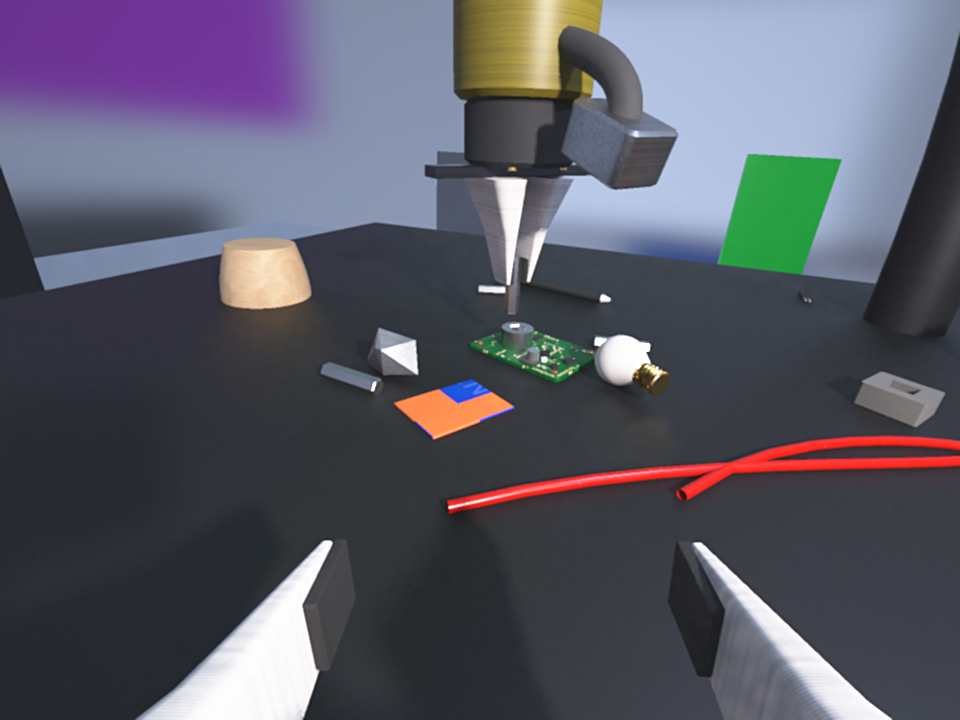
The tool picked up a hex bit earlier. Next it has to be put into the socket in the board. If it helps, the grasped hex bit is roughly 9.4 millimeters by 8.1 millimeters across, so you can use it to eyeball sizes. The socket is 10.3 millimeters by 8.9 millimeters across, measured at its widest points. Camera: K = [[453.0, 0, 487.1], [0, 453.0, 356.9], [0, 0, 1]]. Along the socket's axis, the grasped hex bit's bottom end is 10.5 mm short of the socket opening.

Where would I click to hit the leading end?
(511, 311)
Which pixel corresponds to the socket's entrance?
(517, 327)
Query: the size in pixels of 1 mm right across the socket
1.5
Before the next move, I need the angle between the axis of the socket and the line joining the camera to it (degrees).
70
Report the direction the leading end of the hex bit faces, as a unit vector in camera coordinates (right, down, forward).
[-0.03, 0.90, 0.44]
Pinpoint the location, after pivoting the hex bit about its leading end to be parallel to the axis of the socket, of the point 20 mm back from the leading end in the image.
(513, 281)
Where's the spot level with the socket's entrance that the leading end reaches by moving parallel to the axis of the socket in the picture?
(509, 327)
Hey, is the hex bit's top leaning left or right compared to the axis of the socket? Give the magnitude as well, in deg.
2 degrees left
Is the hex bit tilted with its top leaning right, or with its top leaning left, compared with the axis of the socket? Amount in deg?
2 degrees left
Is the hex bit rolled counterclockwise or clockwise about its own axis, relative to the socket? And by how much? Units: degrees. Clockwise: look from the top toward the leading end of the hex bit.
Hard to tell from this view: probably between 31 degrees clockwise and 2 degrees counterclockwise. A closer look or another angle would help.
